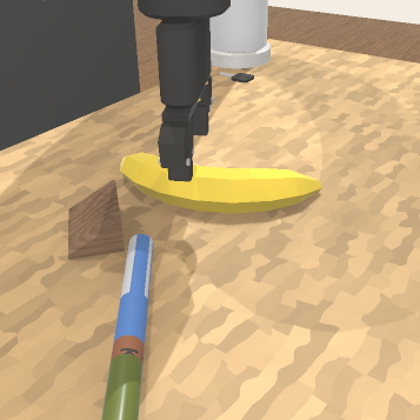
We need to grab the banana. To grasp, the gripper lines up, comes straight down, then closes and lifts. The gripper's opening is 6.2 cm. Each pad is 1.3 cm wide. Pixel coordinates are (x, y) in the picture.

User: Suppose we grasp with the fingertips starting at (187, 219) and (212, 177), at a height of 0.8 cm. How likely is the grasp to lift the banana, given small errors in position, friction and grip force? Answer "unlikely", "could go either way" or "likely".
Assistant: likely
